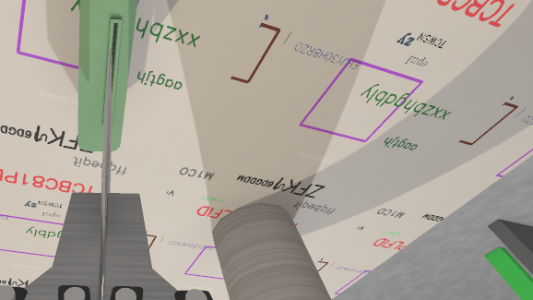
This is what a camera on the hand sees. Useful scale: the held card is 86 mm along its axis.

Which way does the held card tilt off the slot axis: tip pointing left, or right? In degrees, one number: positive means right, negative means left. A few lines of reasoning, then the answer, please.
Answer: Tip at [110, 110]
50 mm back along its center line: [107, 178]
If it were straight, that would be at [116, 189]
The difference has a component of 7.6 px left
At about 2.84 px/mm, that's 7.6 / 2.84 = 2.7 mm
Its back end leans asin(2.7 / 50) = 3° that way, so its tip points right
Answer: +3
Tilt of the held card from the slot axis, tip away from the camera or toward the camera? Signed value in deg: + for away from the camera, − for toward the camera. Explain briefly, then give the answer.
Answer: Tip at [110, 110]
50 mm back along its center line: [107, 178]
If it were straight, that would be at [116, 189]
The difference has a component of 10.7 px toward the camera
At about 2.06 px/mm, that's 10.7 / 2.06 = 5.2 mm
Its back end leans asin(5.2 / 50) = 6° that way, so its tip points away from the camera
Answer: +6
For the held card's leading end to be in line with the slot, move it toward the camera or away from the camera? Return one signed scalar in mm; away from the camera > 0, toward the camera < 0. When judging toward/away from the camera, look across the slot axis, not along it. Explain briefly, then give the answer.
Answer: Tip at [110, 110], slot at [111, 80]
Gap along the axis ≈ 26.8 mm
Pushed straight in, it lands at [108, 80]
Its miss has a component of 0.4 px toward the camera
Scale that way ≈ 1.87 px/mm
Offset = 0.4 / 1.87 = 0.2 mm
Answer: +0.2
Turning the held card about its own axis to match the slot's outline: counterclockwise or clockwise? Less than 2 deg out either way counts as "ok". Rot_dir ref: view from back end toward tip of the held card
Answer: Clockwise
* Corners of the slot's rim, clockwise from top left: [114, 25], [117, 25], [108, 125], [106, 125]
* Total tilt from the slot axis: 7 deg
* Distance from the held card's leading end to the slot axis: 1.5 mm
